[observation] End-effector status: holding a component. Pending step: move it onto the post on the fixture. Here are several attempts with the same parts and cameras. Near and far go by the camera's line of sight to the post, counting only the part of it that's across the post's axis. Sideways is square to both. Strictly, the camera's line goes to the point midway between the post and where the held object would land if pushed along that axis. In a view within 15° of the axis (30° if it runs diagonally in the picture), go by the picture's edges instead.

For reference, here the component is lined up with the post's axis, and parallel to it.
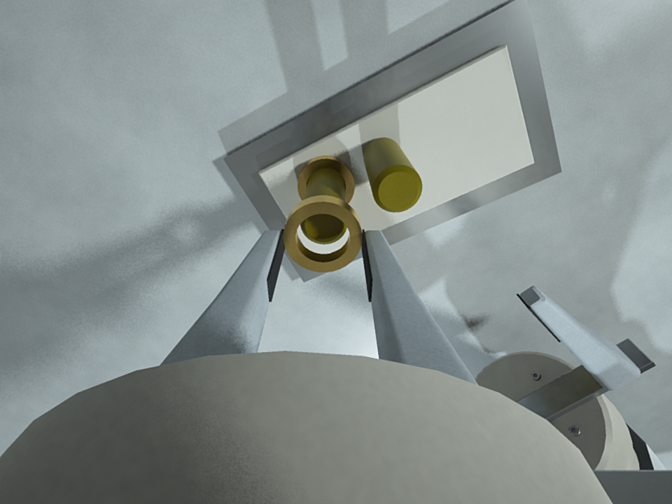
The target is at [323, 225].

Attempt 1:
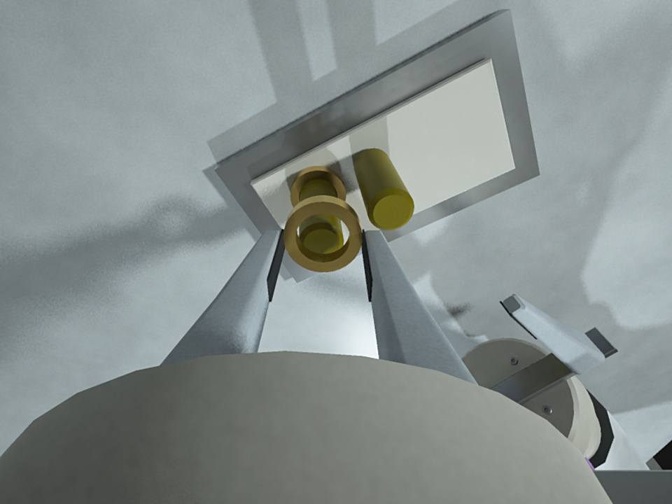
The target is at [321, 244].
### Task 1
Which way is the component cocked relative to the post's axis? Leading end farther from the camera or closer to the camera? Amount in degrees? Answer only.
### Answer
Farther, 5°

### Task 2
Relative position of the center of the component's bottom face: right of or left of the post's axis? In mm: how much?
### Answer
Right, 1.1 mm

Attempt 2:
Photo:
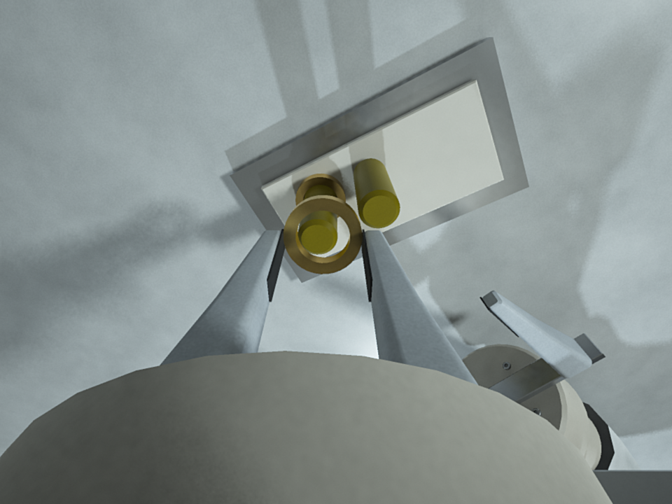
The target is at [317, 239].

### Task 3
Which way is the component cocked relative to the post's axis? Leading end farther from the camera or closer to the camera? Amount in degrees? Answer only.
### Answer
Farther, 12°

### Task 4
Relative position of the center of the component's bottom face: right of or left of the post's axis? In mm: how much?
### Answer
Right, 2.4 mm

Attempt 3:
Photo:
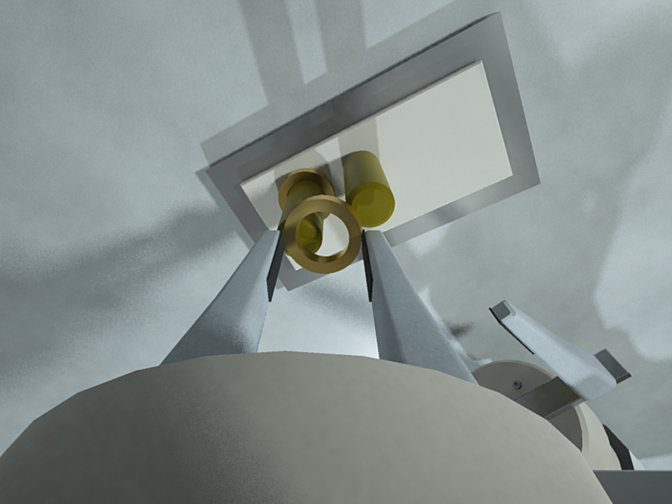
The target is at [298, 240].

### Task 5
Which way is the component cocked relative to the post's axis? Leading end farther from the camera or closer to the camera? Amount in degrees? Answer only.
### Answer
Farther, 6°

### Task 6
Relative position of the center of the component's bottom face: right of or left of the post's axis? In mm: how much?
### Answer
Right, 9.5 mm

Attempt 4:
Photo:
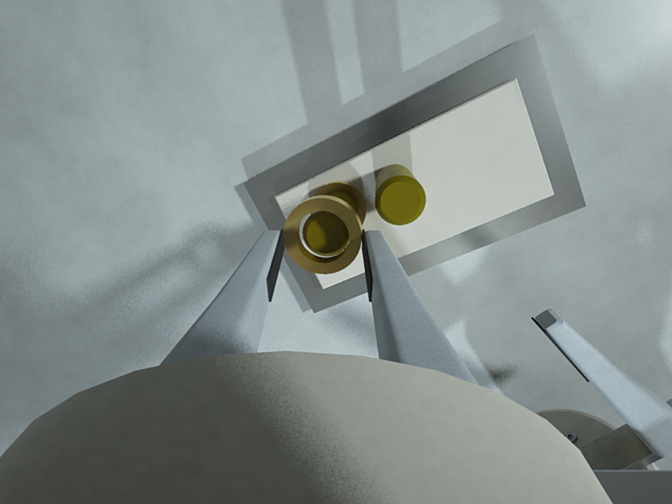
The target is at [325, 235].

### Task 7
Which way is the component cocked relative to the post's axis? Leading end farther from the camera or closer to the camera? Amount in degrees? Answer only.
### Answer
0°

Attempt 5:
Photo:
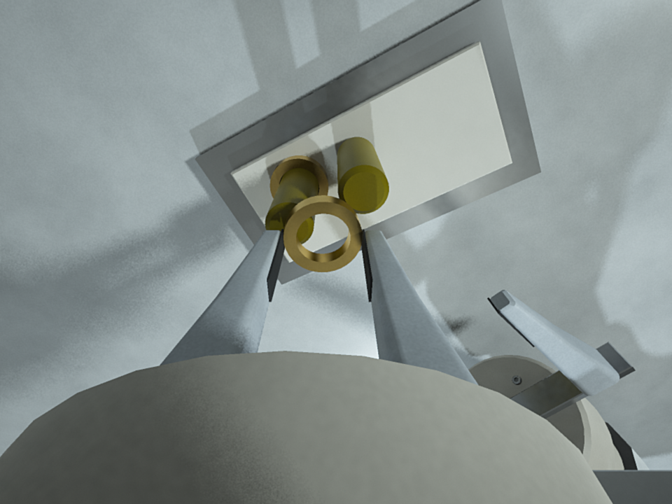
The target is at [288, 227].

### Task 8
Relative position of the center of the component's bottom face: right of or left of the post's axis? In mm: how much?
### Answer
Right, 12.7 mm

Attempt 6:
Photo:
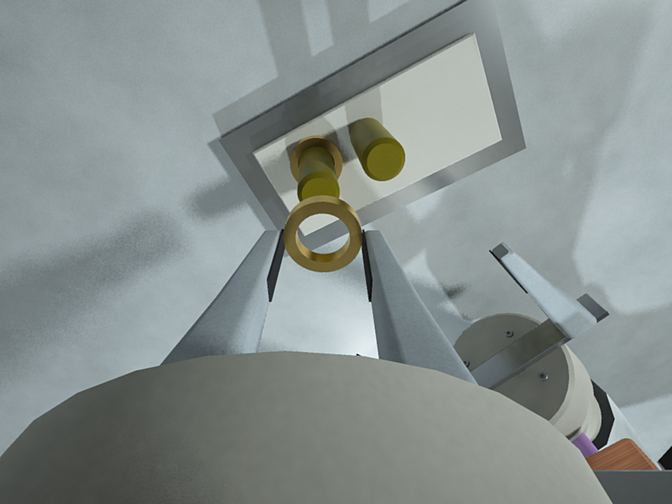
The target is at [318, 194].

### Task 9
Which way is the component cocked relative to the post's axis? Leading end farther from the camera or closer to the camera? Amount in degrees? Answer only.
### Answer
Farther, 1°

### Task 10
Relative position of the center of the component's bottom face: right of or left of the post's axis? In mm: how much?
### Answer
Right, 0.6 mm
